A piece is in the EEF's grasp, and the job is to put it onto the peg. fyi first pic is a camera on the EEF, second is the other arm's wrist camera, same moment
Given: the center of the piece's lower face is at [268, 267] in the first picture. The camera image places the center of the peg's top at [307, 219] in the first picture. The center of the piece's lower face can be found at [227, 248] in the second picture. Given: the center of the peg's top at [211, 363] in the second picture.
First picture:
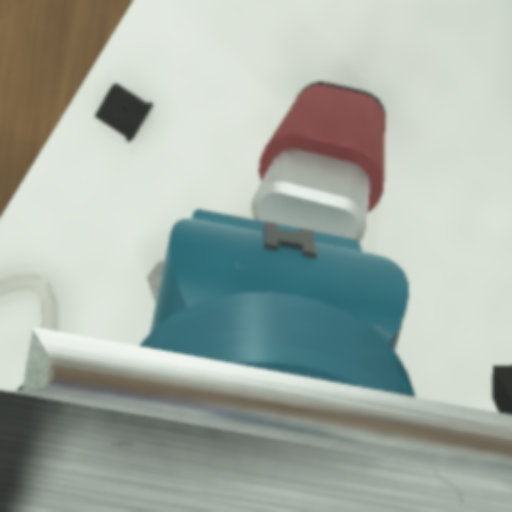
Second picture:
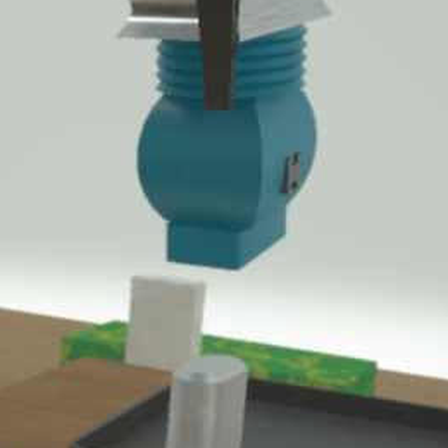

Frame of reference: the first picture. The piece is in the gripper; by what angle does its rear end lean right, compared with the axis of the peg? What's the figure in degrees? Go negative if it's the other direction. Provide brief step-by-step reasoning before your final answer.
Leading end at [268, 267]
50 mm back along its center line: [272, 484]
If it were straight, that would be at [193, 462]
The difference has a component of 81.9 px right
At about 9.06 px/mm, that's 81.9 / 9.06 = 9.0 mm
Its rear end leans asin(9.0 / 50) = 10° that way, so its leading end points left
Final answer: 10

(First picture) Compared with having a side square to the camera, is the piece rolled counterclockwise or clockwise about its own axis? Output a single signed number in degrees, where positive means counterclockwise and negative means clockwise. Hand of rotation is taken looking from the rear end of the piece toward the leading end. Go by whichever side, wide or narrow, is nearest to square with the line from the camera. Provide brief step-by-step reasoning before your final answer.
Across its leading end, its midline runs from [184, 251] to [350, 283]
Square to the camera, that would run from [182, 270] to [353, 265]
So it's rolled about 13° clockwise
Final answer: -13

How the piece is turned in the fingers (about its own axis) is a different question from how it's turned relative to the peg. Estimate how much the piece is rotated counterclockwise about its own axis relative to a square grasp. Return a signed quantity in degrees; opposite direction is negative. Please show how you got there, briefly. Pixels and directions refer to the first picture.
Across its leading end, its midline runs from [184, 251] to [350, 283]
Square in the fingers, that would run from [182, 270] to [353, 265]
So it's rolled about 14° clockwise
Final answer: -14

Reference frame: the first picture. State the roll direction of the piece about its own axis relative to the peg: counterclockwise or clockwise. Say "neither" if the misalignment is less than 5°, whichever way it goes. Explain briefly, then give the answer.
Across its leading end, its midline runs from [184, 251] to [350, 283]
Matched to the peg, that would run from [183, 252] to [351, 282]
So it's rolled about 1° clockwise
Final answer: neither
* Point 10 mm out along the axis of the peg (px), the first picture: [301, 237]
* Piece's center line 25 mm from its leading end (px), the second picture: [229, 139]
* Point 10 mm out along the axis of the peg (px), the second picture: [215, 321]
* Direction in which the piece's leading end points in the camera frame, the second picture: [0.02, 0.93, 0.37]
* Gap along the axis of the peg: 26.3 mm
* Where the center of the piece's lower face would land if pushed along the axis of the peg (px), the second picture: [217, 360]
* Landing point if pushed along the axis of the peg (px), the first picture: [288, 215]

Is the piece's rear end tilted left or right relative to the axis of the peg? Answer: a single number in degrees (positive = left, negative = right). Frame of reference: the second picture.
4

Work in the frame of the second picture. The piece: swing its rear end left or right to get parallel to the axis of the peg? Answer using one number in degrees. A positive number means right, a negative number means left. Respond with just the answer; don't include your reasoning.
4
